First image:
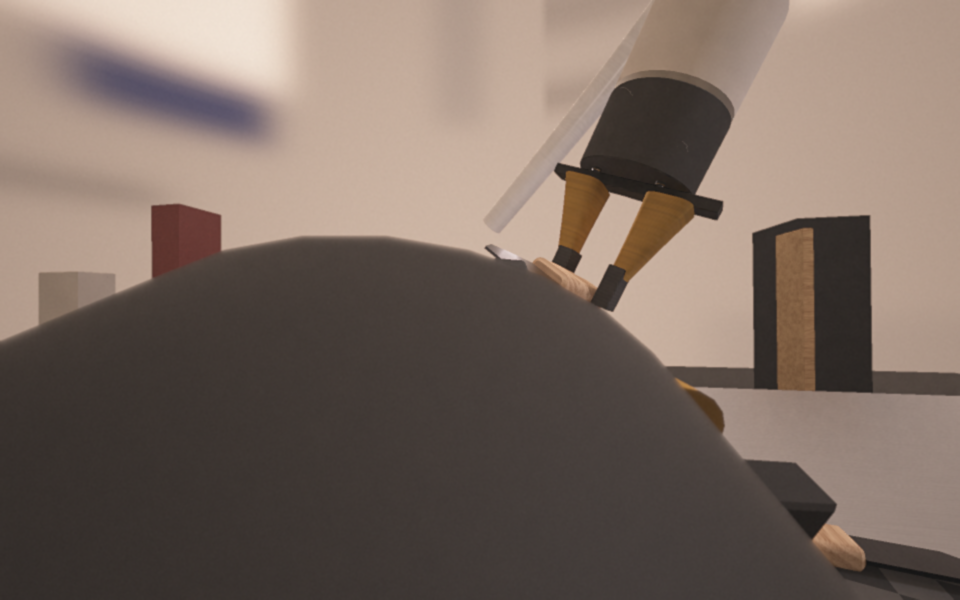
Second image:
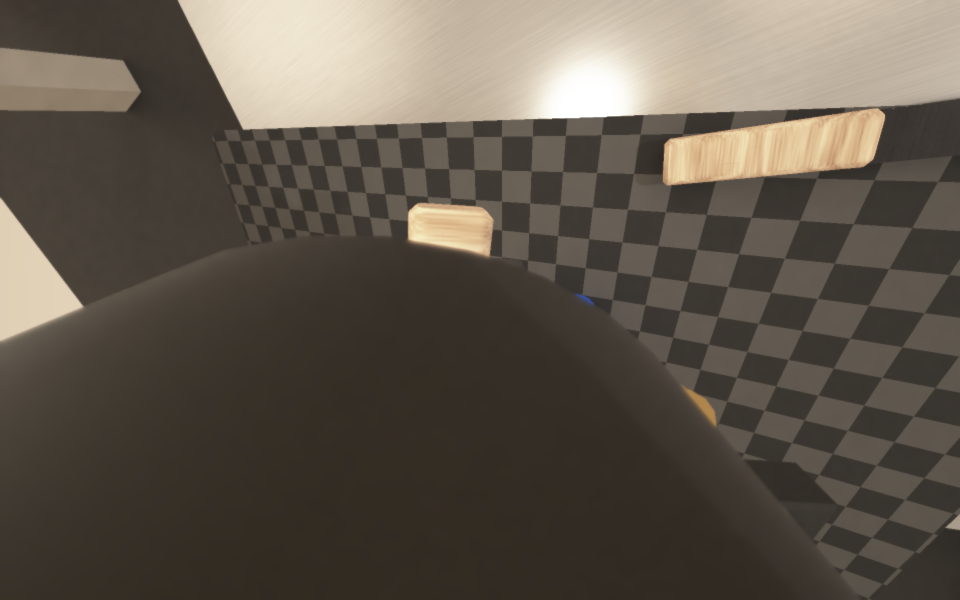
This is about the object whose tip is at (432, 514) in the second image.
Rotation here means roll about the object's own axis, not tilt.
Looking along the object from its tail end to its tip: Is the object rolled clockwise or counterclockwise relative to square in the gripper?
counterclockwise
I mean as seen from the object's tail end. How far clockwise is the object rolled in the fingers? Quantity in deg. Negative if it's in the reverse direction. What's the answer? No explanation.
-13
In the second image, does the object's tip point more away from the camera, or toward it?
away
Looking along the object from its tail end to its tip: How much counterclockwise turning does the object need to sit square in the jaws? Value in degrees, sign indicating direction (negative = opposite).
-13
